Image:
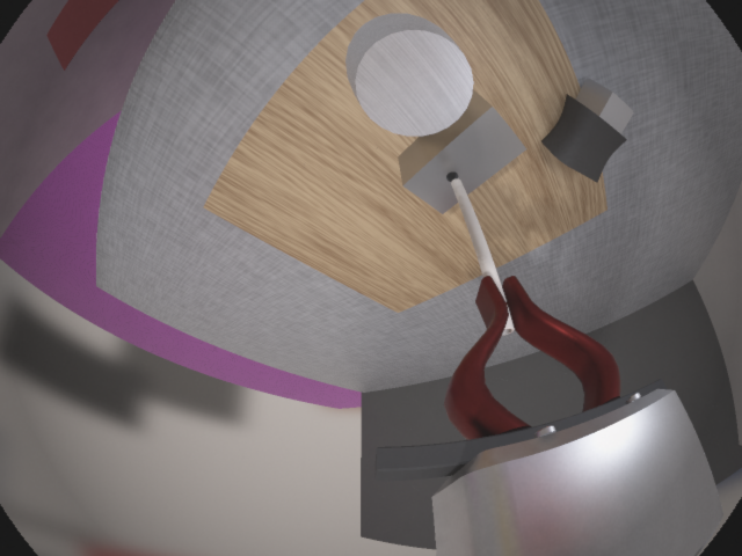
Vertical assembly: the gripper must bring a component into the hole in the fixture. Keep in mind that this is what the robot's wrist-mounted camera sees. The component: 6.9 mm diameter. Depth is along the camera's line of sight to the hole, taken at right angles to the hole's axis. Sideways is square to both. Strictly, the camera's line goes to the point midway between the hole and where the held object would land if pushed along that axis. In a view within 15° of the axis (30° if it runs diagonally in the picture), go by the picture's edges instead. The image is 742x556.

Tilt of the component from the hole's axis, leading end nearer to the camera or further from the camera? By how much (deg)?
Further, 3 degrees

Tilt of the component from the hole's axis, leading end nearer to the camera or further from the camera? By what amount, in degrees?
Further, 3 degrees

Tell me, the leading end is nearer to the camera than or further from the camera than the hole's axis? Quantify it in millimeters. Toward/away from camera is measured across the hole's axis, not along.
Further, 1.3 mm

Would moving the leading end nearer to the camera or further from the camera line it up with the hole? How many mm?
Nearer, 1.3 mm

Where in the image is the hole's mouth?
(452, 176)

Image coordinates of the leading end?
(456, 183)

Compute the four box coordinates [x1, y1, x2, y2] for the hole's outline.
[446, 171, 458, 181]

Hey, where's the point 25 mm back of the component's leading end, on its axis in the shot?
(466, 206)

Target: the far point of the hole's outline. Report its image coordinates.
(454, 181)

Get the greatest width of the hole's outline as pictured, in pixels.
12 px

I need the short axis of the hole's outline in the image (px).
10 px

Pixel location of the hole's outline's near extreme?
(450, 172)

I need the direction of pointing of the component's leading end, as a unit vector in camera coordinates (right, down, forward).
[0.02, -0.78, 0.62]

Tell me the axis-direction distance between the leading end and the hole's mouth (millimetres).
6.2 mm

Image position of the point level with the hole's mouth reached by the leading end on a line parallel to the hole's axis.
(454, 177)

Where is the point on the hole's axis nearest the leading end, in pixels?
(454, 182)
